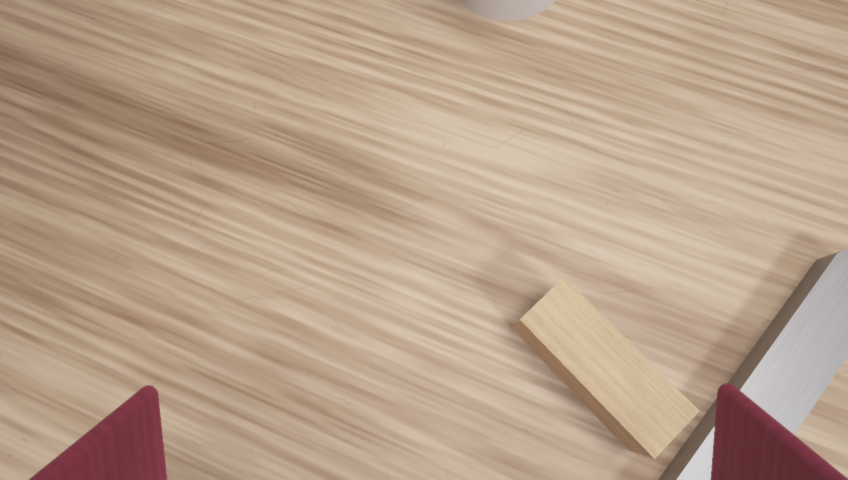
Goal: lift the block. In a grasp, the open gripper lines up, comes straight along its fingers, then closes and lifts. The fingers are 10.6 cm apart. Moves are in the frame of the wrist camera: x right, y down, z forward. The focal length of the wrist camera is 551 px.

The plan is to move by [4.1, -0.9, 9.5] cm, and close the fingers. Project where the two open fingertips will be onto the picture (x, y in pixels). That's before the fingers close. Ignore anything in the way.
[397, 319] and [688, 317]

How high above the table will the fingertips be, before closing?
1.7 cm

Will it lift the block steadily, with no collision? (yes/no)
yes
